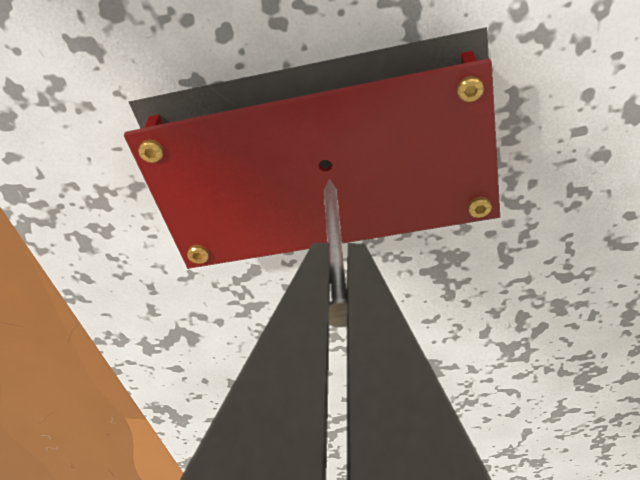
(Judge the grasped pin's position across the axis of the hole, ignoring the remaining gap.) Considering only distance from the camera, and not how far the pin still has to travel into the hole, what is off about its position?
It is too close to the camera
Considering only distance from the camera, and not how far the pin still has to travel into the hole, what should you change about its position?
Move it farther from the camera
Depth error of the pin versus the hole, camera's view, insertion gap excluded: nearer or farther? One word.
nearer
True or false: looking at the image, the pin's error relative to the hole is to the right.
True
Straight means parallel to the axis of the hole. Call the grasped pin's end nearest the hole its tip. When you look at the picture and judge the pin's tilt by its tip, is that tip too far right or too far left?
The tip is too far left.
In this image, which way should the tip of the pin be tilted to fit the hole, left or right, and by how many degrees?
Right, 3 degrees
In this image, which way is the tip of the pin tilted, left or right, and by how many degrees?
Left, 3 degrees
